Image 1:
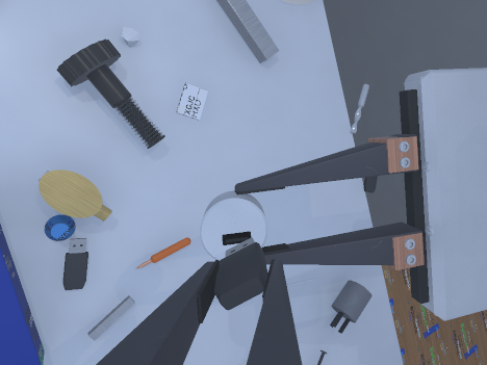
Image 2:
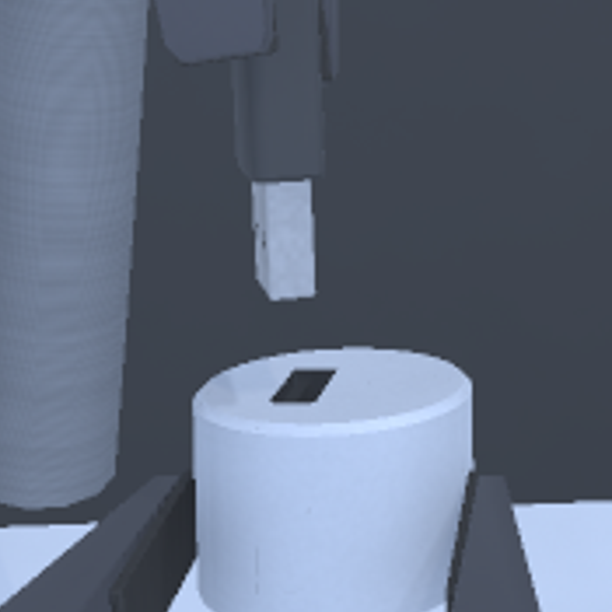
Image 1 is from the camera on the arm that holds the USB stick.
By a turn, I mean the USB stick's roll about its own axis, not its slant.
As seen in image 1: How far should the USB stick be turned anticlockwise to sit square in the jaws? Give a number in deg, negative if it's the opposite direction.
-24
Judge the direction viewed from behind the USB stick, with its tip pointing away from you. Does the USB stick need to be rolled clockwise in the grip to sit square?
yes
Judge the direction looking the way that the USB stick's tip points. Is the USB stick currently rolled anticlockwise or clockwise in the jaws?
anticlockwise
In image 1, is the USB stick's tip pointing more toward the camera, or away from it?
away
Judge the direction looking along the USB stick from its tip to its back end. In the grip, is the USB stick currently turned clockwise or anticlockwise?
clockwise
